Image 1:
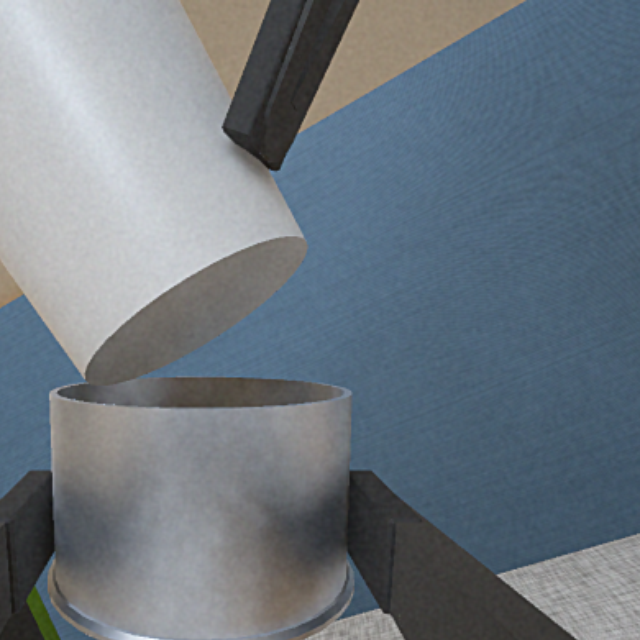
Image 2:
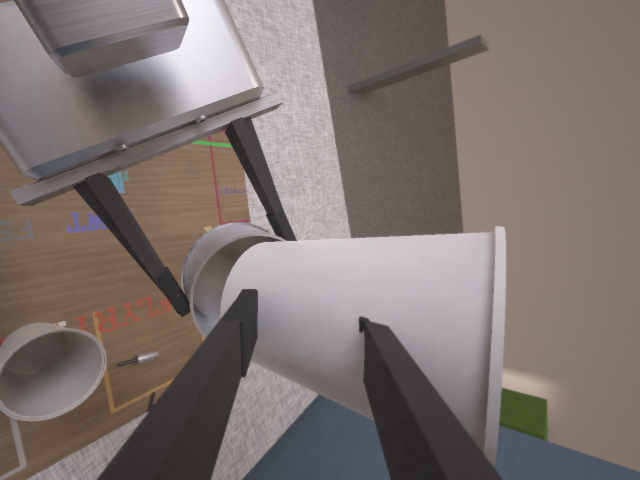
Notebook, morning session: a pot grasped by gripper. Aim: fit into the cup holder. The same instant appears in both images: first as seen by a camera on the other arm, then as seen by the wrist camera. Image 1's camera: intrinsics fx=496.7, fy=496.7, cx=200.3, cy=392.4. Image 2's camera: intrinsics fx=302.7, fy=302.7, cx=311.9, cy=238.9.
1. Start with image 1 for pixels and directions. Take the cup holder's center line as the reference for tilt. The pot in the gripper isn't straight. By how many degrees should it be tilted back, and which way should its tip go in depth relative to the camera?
14°, tip away from the camera
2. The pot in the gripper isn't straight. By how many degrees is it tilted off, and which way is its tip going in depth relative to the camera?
14°, tip toward the camera
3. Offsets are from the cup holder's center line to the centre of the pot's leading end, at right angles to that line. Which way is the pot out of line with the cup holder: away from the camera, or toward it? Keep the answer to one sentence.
It is out of line toward the camera.
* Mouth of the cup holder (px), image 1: (200, 388)
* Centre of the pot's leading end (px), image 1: (198, 319)
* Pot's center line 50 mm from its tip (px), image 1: (67, 107)
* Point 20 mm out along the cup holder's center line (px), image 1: (200, 282)
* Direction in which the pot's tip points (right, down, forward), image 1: [0.51, 0.85, -0.12]
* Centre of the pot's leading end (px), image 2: (263, 298)
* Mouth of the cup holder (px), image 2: (256, 294)
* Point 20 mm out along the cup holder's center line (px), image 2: (270, 309)
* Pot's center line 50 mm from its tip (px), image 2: (384, 322)
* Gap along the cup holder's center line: 13 mm
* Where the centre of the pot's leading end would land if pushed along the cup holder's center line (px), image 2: (255, 289)
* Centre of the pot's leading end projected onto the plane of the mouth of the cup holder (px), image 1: (198, 389)
